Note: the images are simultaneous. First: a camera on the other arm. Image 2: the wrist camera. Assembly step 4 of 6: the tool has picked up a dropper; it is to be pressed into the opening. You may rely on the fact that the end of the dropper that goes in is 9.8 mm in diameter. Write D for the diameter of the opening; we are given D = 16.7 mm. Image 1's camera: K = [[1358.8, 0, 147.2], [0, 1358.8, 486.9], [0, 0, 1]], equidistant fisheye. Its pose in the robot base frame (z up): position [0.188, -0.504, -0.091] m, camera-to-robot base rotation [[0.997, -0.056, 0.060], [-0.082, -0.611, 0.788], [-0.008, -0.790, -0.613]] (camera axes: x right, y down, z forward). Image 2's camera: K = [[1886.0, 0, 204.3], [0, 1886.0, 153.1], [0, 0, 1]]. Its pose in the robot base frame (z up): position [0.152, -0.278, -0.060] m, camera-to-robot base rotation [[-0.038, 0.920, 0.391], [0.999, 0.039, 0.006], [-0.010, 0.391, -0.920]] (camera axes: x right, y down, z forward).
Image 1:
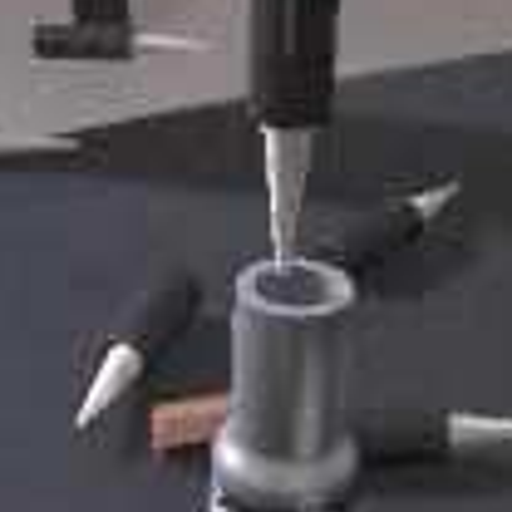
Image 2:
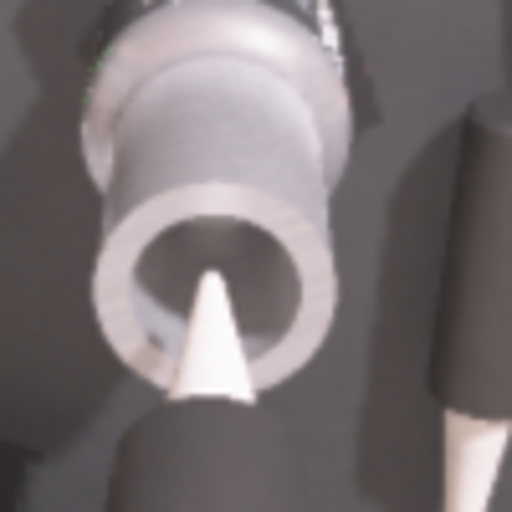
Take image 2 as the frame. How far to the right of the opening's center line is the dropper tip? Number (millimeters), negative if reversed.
0
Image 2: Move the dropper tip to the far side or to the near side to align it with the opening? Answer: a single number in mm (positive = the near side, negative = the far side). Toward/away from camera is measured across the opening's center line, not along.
-3
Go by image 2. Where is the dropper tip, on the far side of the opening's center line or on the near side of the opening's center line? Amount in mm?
near side, 3 mm
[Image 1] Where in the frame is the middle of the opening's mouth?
(295, 286)
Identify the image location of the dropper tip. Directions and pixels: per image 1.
(282, 273)
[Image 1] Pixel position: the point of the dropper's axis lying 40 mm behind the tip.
(291, 80)
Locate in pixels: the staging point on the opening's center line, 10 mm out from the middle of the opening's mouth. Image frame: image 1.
(297, 241)
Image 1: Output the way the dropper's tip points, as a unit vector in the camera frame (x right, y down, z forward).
[0.01, 0.79, 0.61]
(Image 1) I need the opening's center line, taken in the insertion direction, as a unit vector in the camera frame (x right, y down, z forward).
[0.01, 0.79, 0.61]
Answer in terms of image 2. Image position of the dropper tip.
(211, 283)
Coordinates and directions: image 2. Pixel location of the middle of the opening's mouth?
(215, 292)
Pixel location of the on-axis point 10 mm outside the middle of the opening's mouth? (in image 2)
(214, 342)
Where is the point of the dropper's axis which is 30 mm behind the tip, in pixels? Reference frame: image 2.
(209, 454)
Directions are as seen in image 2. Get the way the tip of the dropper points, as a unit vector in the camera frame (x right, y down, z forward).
[0.01, -0.39, 0.92]
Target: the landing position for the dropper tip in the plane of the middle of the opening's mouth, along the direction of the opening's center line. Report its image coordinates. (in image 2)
(211, 267)
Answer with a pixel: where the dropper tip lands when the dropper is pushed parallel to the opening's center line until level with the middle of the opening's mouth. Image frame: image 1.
(281, 288)
